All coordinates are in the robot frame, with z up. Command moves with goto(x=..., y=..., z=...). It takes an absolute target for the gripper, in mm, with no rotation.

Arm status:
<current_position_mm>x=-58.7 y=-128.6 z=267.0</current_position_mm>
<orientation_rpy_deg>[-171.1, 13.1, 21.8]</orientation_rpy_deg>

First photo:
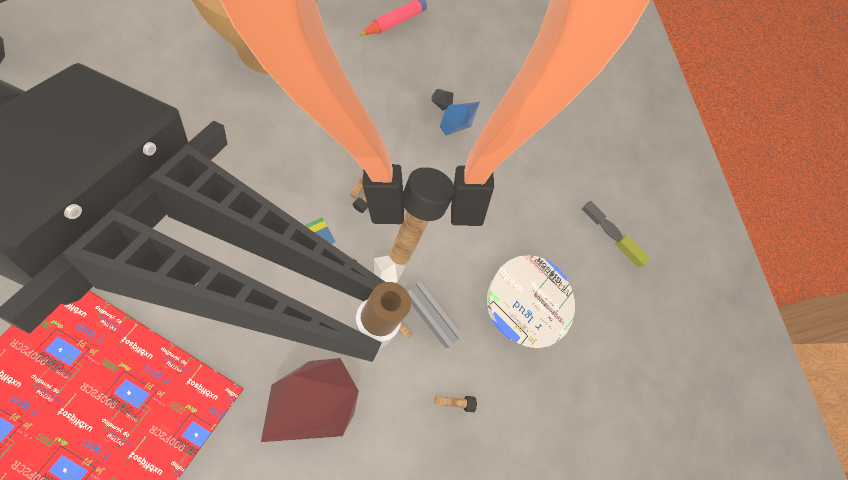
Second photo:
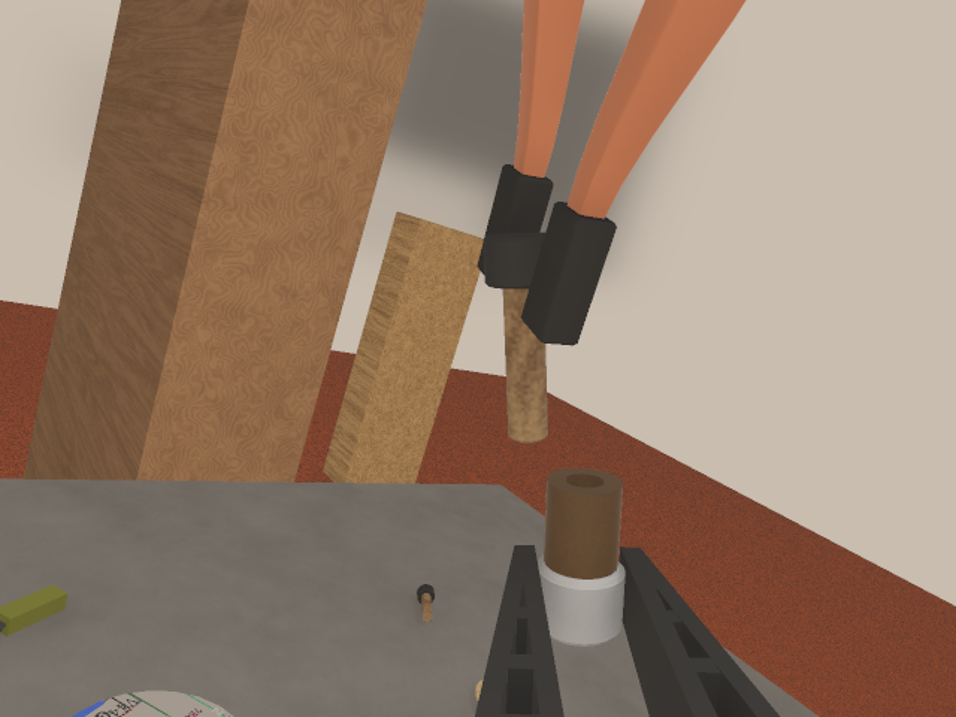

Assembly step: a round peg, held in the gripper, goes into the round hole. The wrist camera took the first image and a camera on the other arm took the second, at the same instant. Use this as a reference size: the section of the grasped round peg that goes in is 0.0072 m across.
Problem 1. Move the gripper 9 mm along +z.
goto(x=-58.7, y=-128.6, z=276.0)
